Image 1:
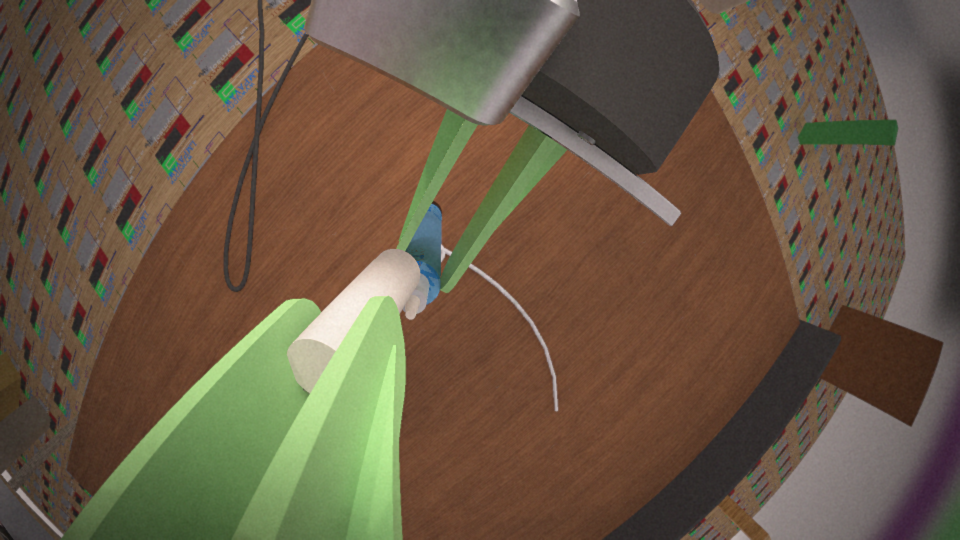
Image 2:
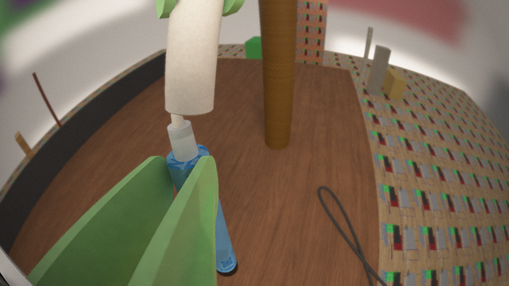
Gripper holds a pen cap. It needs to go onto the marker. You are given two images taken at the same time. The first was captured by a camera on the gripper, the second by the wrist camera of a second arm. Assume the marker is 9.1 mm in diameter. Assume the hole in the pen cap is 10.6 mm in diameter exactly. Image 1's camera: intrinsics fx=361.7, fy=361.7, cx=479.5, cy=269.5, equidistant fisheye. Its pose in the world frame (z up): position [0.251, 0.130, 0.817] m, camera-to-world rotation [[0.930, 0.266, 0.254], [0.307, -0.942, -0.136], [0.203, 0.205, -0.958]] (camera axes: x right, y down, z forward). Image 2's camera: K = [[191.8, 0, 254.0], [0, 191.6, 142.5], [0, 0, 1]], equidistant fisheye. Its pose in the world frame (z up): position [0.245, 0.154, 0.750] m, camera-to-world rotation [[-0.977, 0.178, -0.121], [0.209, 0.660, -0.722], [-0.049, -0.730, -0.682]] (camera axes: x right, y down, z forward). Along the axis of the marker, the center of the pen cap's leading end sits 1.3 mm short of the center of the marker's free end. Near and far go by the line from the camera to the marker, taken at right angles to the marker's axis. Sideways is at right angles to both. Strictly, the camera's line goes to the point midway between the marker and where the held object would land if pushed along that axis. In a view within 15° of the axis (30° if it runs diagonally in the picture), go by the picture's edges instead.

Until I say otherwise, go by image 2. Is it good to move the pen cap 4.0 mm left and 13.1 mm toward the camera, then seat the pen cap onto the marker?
Not yet. That move goes the wrong way. Swing the pen cap's back end 11° left, pivoting on its leading end. Move the pen cap 4.0 mm left and 13.1 mm away from the camera. Then slide it straight on.

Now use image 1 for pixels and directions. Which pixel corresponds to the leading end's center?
[397, 271]

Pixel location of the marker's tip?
[410, 315]

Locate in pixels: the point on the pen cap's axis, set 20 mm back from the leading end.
[367, 308]

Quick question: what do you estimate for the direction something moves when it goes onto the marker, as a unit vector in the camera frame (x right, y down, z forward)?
[-0.10, -0.37, 0.92]

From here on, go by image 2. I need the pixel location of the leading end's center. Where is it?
[189, 108]

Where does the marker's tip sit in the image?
[173, 102]

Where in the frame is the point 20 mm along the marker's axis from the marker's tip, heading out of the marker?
[163, 40]

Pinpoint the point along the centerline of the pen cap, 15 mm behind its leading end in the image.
[192, 49]

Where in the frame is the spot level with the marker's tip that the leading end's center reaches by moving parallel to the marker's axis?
[190, 113]

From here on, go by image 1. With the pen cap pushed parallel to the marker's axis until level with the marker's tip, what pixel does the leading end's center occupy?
[397, 269]
